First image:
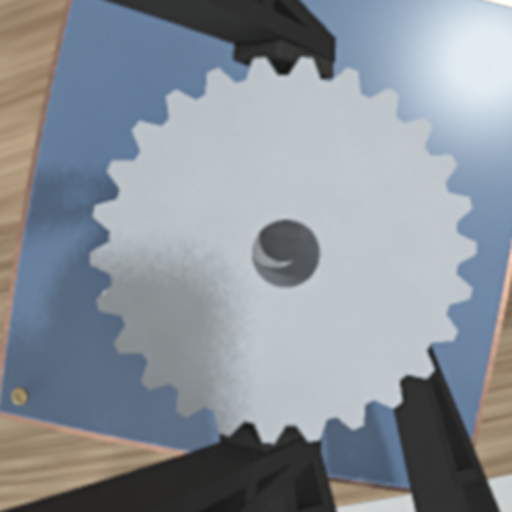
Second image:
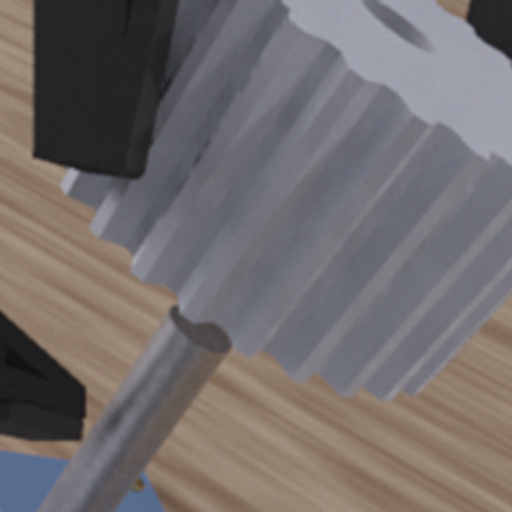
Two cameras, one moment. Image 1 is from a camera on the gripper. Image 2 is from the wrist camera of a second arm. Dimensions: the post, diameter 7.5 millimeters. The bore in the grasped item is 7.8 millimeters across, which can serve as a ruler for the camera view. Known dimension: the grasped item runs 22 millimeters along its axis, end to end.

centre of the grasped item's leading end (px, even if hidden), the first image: (274, 239)
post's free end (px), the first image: (283, 237)
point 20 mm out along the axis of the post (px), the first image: (286, 243)
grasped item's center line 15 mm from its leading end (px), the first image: (282, 248)
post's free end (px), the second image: (200, 328)
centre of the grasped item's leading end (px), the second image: (251, 234)
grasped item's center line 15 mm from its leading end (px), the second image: (347, 97)
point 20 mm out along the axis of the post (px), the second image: (318, 157)
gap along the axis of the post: 10.5 mm
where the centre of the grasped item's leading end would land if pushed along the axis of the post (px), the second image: (193, 319)
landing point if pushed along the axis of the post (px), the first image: (274, 237)

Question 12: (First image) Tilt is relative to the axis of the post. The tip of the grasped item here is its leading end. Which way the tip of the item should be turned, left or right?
It should be turned to the right.

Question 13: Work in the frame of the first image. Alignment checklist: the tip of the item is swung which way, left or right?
left

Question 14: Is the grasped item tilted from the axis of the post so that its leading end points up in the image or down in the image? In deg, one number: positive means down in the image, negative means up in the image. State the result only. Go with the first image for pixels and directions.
-2

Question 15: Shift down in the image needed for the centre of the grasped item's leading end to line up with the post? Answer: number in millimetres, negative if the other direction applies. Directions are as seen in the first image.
0.1

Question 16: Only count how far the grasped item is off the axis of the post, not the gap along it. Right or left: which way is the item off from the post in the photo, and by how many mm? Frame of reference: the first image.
Left, 1.4 mm
